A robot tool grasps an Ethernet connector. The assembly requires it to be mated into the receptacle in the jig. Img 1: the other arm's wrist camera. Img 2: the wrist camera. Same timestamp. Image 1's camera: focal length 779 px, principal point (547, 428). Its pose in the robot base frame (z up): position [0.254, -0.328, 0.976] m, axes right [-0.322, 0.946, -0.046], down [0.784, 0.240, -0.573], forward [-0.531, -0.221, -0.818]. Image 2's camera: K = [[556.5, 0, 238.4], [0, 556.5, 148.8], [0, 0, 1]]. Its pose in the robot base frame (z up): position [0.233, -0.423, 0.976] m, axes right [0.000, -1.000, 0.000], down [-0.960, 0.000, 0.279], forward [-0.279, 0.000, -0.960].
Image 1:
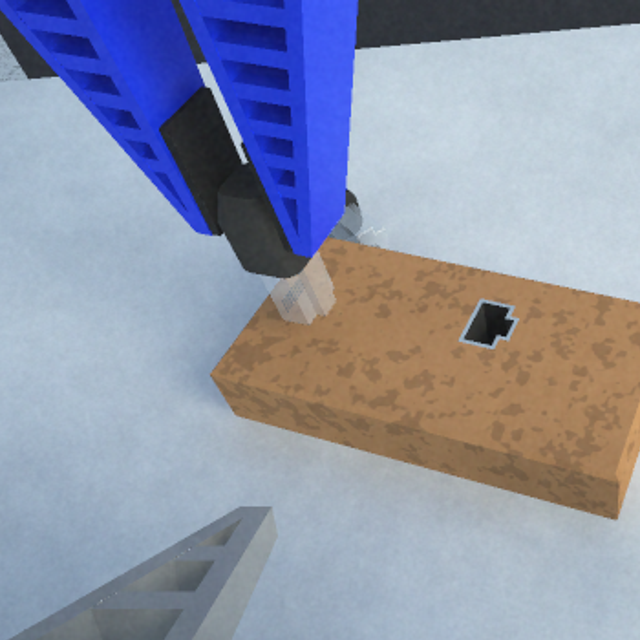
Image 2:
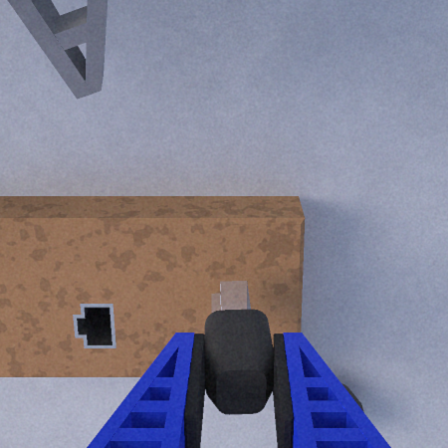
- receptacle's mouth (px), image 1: (487, 323)
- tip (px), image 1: (309, 304)
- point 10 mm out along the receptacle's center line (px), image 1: (482, 292)
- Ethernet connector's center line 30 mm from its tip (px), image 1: (255, 192)
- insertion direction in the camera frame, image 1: [0.05, 0.57, 0.82]
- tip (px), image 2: (233, 301)
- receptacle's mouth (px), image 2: (98, 326)
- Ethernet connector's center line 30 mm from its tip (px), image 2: (240, 383)
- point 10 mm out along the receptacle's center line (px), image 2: (88, 349)
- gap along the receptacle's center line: 7.7 mm
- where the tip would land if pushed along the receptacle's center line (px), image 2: (233, 285)
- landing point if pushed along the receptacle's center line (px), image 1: (319, 328)
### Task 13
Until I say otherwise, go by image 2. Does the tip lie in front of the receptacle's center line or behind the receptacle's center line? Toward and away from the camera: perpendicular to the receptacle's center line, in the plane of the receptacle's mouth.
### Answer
in front
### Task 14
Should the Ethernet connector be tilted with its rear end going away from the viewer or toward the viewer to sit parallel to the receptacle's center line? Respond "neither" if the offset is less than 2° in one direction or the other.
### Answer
neither
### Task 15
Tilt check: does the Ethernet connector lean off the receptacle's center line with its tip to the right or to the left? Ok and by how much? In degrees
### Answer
left, 3°
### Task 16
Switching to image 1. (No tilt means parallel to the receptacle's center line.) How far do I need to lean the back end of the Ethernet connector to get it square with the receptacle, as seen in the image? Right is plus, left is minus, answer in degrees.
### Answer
3°
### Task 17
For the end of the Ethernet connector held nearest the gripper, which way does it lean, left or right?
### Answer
left
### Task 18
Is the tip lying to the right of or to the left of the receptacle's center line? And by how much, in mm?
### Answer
left, 36.5 mm
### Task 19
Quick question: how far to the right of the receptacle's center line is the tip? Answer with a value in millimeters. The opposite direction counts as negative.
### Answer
-36.5
